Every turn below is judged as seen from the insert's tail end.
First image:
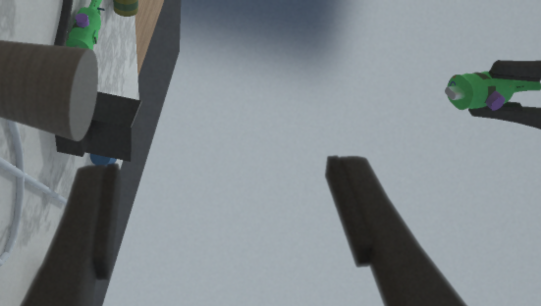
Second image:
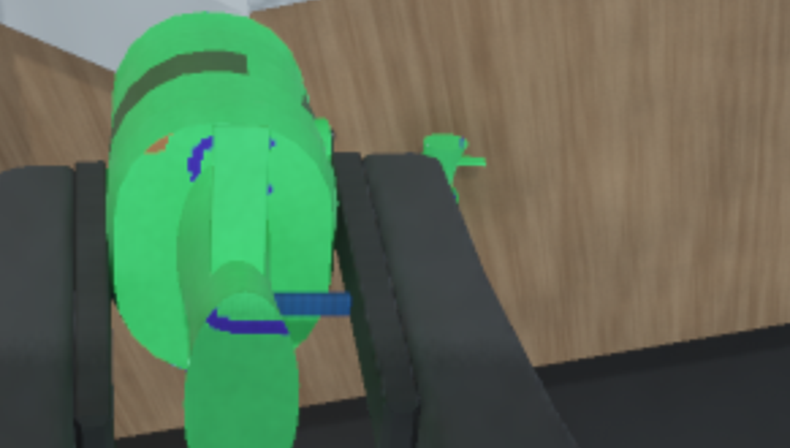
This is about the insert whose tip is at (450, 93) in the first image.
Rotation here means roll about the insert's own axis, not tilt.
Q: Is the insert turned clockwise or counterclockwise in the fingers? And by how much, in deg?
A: Clockwise, 2.7 degrees
